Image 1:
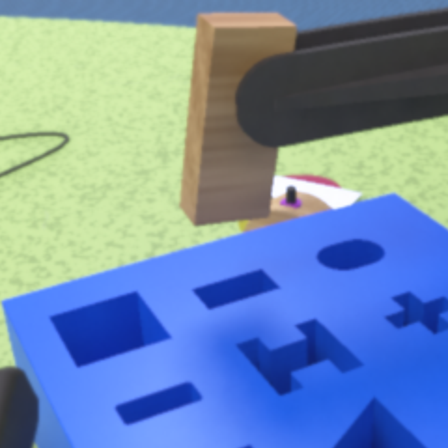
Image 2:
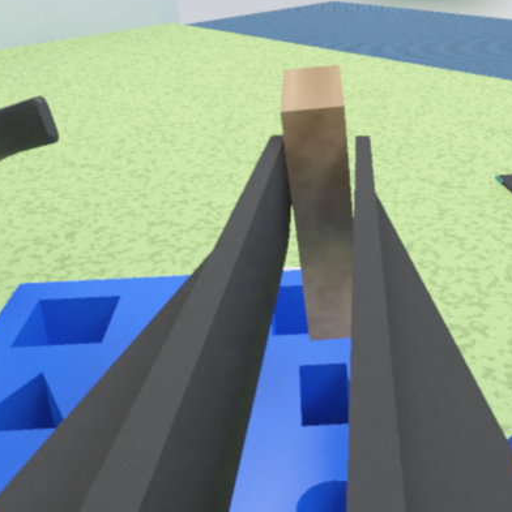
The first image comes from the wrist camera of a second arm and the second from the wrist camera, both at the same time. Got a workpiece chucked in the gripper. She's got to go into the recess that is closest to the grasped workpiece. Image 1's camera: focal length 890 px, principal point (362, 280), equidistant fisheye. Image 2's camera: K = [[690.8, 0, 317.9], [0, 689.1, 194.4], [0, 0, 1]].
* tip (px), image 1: (224, 212)
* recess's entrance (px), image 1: (236, 288)
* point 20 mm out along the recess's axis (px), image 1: (232, 214)
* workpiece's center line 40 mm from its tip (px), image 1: (243, 46)
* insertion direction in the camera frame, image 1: [-0.03, 0.85, 0.53]
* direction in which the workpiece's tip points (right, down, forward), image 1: [-0.17, 0.84, 0.51]
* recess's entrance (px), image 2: (325, 392)
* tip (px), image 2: (334, 306)
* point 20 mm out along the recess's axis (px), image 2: (322, 309)
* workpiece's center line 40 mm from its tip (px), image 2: (315, 120)
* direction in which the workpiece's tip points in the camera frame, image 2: [0.09, 0.86, 0.50]
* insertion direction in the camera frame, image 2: [0.03, 0.92, 0.39]
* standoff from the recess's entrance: 20 mm
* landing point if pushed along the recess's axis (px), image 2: (336, 389)
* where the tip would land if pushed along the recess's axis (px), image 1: (228, 285)
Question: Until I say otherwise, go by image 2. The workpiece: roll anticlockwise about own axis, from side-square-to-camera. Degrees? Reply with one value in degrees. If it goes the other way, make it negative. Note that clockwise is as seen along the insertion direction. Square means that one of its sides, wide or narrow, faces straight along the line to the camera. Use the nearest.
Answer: -1.9
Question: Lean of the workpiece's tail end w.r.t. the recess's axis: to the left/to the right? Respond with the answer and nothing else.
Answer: left
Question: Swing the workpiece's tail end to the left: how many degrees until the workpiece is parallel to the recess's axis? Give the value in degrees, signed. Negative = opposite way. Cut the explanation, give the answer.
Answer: -3.7
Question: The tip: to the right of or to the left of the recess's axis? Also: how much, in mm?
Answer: right, 2 mm
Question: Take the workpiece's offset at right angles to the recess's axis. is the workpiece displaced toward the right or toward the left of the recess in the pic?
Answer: toward the right
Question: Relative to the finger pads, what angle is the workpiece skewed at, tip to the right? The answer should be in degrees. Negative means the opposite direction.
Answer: +4.3
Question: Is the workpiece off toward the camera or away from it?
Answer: away
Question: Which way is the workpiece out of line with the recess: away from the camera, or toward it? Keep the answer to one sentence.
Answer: It is out of line away from the camera.
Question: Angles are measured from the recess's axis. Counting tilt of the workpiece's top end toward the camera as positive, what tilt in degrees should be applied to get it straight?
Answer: -7.1°
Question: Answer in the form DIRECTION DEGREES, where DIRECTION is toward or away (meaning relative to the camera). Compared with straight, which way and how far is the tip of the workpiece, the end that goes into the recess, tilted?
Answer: away 7.1
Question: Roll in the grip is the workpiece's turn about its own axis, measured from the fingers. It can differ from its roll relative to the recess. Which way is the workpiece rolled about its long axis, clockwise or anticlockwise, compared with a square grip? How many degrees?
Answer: anticlockwise, 3.9 deg
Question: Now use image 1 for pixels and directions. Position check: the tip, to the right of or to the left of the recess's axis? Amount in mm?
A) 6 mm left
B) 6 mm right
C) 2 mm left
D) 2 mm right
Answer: C
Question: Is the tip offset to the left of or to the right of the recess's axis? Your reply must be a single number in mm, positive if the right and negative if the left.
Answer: -2
